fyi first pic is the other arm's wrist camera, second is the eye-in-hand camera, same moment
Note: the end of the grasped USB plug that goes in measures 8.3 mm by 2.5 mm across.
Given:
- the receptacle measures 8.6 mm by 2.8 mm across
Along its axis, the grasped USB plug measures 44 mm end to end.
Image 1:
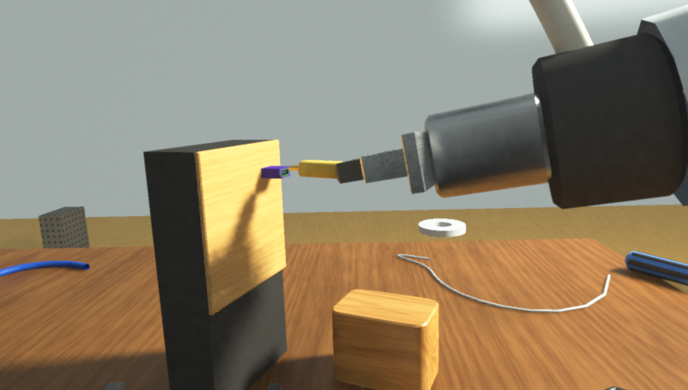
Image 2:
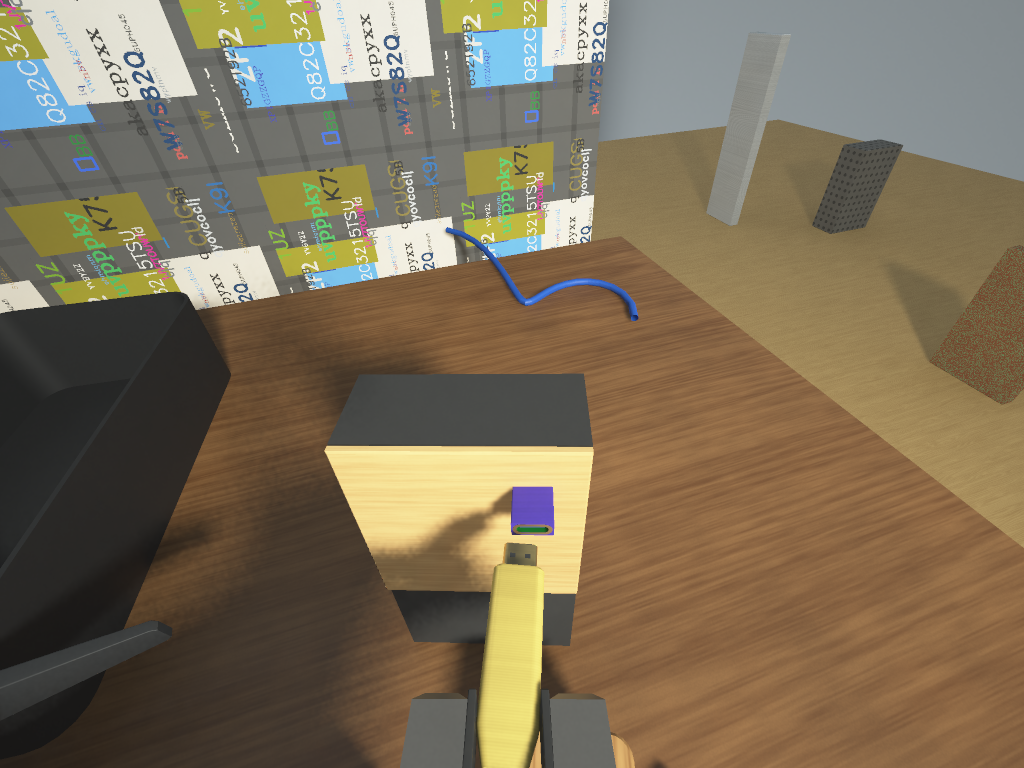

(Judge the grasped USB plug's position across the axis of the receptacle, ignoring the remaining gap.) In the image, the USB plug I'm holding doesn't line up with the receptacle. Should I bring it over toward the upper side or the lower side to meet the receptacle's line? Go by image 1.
lower
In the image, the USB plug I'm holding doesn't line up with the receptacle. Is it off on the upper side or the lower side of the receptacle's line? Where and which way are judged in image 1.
upper
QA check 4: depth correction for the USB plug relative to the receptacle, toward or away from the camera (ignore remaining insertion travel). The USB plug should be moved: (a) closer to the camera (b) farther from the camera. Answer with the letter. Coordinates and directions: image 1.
b
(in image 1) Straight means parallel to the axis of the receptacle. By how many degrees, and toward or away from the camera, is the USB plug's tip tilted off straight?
2 degrees, away from the camera.
